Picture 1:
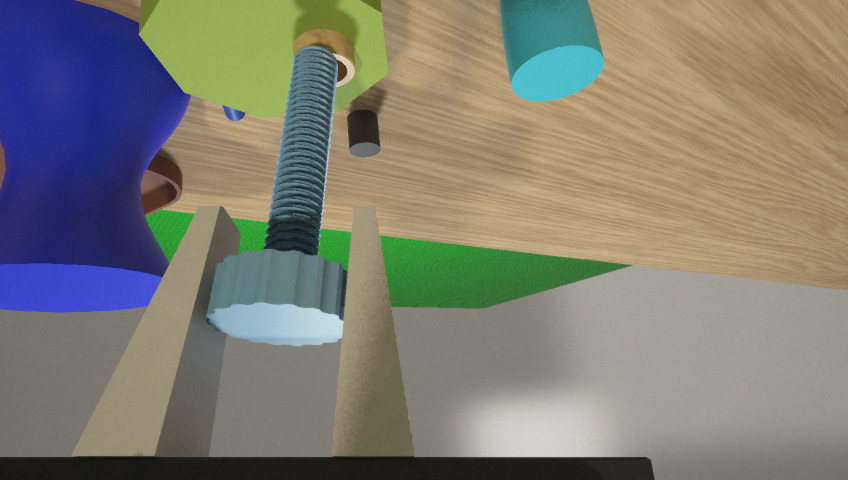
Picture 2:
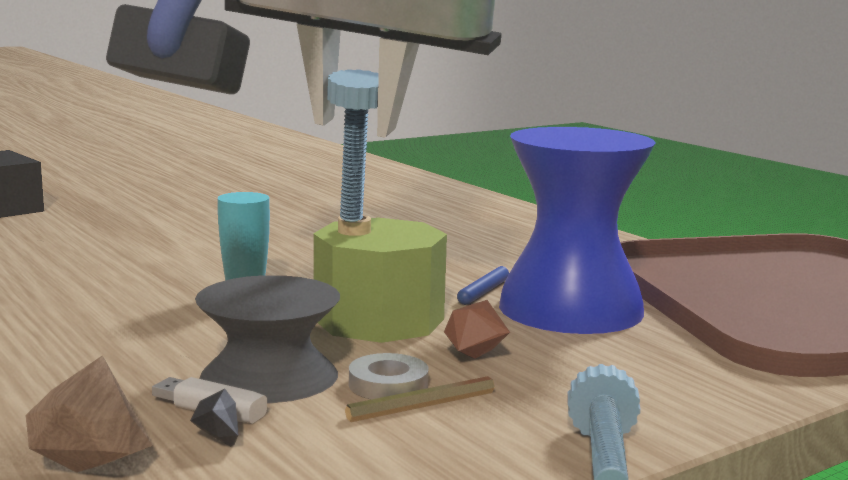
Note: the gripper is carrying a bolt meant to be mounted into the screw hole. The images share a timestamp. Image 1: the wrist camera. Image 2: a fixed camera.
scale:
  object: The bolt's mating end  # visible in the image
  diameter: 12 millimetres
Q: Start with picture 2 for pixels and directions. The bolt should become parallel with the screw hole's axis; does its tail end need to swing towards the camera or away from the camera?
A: away

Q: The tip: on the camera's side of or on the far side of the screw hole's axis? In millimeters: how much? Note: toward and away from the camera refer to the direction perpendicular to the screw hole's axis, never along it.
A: 7.3 mm to the camera's side

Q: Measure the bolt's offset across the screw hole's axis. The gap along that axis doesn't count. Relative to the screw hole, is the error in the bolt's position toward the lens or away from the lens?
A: Toward the lens

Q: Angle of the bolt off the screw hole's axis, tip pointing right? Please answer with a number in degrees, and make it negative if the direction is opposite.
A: -2.1
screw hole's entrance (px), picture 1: [325, 71]
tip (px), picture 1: [316, 61]
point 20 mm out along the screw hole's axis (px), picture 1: [329, 133]
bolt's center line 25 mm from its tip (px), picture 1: [306, 135]
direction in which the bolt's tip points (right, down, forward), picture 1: [0.00, -0.89, 0.45]
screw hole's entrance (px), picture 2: [354, 217]
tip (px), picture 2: [351, 217]
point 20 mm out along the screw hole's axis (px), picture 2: [354, 179]
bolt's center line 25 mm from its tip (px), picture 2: [353, 172]
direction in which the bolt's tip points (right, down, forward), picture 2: [-0.08, 0.89, 0.45]
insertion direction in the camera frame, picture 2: [-0.03, 0.96, 0.26]
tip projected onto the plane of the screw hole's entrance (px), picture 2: [351, 221]
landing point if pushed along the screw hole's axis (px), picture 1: [316, 54]
